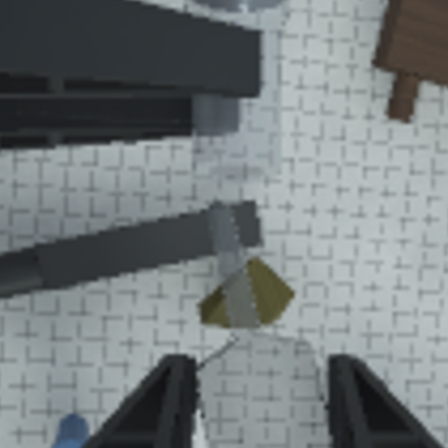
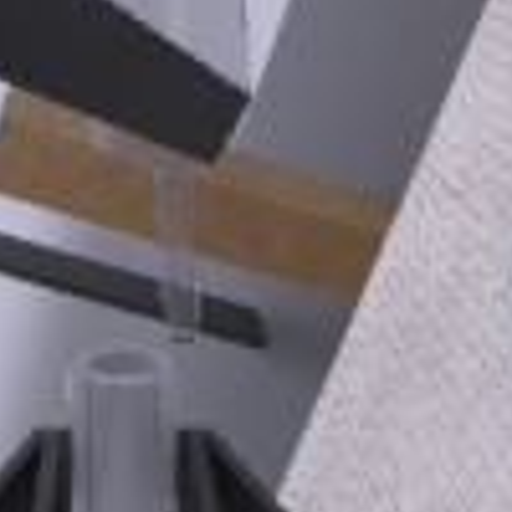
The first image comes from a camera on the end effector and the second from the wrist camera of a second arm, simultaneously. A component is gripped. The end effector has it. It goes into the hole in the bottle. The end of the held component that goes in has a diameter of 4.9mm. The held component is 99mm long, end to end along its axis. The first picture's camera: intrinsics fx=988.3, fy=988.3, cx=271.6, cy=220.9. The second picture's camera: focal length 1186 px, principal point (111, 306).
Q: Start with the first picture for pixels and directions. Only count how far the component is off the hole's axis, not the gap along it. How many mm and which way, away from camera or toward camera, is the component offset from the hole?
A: 6.8 mm away from the camera.

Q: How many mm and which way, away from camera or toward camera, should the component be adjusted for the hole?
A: 6.8 mm toward the camera.

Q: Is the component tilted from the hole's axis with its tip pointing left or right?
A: Left

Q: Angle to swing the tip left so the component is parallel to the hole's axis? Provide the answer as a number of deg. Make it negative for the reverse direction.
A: -13

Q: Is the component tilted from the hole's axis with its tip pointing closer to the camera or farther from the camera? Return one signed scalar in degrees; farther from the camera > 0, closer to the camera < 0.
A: 1

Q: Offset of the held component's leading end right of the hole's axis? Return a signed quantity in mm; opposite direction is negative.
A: -3.0

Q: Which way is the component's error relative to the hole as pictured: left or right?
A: Left
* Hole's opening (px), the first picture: (236, 171)
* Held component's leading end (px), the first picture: (217, 205)
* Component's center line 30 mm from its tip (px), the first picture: (258, 387)
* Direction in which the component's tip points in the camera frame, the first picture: [-0.22, -0.95, 0.20]
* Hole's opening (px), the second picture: (123, 364)
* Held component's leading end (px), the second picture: (181, 340)
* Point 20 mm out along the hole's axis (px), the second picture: (124, 214)
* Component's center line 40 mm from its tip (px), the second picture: (167, 18)
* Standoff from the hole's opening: 3.9 mm
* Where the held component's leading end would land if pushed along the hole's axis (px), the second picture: (180, 369)
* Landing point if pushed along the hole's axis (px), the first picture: (218, 182)
